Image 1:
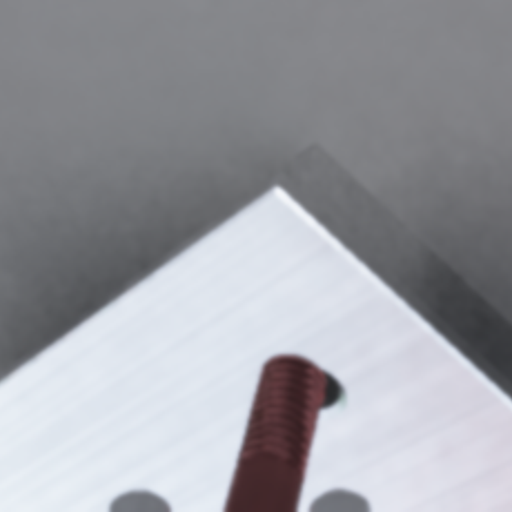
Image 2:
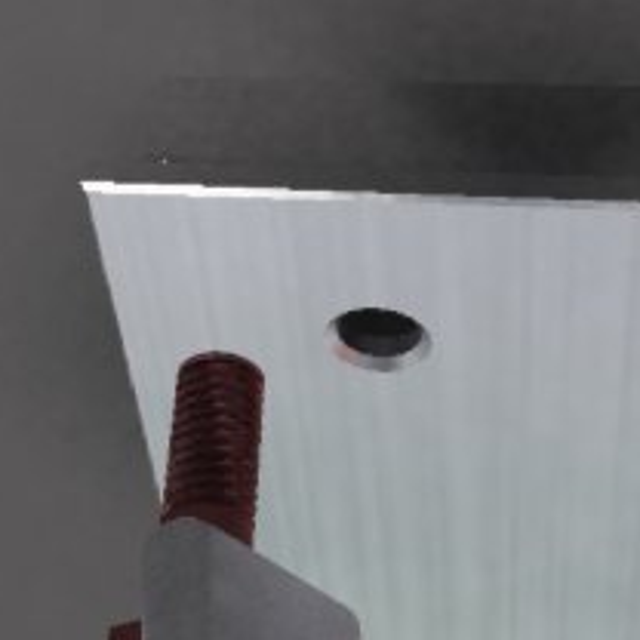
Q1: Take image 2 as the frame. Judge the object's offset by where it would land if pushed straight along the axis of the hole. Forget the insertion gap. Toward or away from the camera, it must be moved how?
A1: Away from the camera
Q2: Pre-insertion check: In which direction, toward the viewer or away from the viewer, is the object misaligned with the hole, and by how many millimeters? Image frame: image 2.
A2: Toward the viewer, 9.6 mm
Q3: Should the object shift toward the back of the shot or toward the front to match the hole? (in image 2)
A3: Toward the back
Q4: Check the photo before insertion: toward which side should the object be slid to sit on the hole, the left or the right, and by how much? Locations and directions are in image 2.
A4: The right, 10.6 mm
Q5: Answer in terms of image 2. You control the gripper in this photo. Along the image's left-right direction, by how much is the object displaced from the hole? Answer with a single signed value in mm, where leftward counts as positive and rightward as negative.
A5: +10.6 mm
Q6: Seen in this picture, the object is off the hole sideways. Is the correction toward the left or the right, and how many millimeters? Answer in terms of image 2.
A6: Toward the right, 10.6 mm
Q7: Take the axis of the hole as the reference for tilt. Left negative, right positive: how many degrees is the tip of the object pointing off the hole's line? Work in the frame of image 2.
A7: -3°
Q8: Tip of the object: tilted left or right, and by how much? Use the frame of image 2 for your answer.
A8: Left by 3°
